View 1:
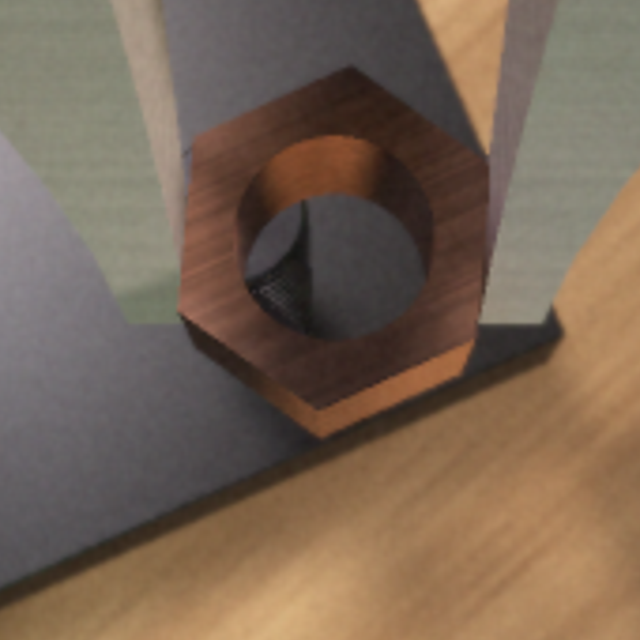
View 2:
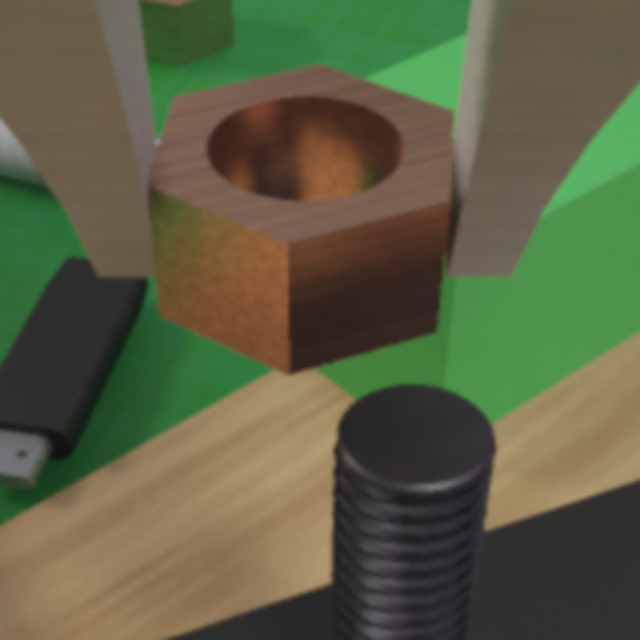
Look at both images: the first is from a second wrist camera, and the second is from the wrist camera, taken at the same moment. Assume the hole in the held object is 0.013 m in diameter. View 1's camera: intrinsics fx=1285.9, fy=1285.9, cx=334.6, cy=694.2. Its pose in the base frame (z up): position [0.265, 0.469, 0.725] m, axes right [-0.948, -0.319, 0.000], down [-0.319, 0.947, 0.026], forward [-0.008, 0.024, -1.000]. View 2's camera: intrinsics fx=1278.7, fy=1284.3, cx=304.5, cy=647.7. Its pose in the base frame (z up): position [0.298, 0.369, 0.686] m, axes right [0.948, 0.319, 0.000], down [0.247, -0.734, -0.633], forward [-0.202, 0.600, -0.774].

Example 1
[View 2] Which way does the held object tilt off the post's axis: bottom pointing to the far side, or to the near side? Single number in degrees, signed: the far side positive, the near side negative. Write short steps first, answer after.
If it were straight, the held object would be seen about 55° from end-on
It's seen about 55° from end-on
Its rear end leans 55 - 55 = 0°
So: 0
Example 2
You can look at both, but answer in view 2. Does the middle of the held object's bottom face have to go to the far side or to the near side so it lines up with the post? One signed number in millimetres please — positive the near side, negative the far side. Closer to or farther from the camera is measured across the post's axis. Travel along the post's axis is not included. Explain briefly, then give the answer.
View 2: bottom at [305, 280], post at [415, 432]
View 1: bottom at [334, 284], post at [231, 208]
Let g be the gap along the axis, d the offset away from view 2's camera, and s the offset to the right in view 2
s ≈ -8.4 mm
In view 2 it looks 10.1 mm out along the axis: 0.75 g + 0.65 d + 0.04 s = 10.1
In view 1 it looks -6.5 mm out along the axis: 0.34 g - 0.91 d + 0.26 s = -6.5
Solving: g = 7.4 mm, d = 7.5 mm
So: 7.5
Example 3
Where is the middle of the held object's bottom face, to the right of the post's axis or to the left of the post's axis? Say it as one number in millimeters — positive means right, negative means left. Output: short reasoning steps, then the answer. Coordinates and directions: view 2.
Bottom at [305, 280], post at [415, 432]
Gap along the axis ≈ 7.2 mm
Pushed straight on, it lands at [305, 361]
Its miss has a component of 113.4 px left
Scale that way ≈ 13.51 px/mm
Offset = 113.4 / 13.51 = 8.4 mm
So: -8.4
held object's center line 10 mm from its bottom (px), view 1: [334, 239]
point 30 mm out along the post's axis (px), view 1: [187, 13]
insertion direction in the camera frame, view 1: [0.00, -0.03, 1.00]
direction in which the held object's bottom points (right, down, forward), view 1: [0.00, -0.03, 1.00]
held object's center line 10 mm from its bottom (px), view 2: [305, 149]
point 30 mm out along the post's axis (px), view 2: [453, 5]
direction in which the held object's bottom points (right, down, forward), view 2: [0.00, 0.63, 0.77]
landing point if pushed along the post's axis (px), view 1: [334, 312]
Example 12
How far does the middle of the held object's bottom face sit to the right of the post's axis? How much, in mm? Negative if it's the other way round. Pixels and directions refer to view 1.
6.9
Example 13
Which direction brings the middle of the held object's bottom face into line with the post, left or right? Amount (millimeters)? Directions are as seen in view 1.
left, 6.9 mm
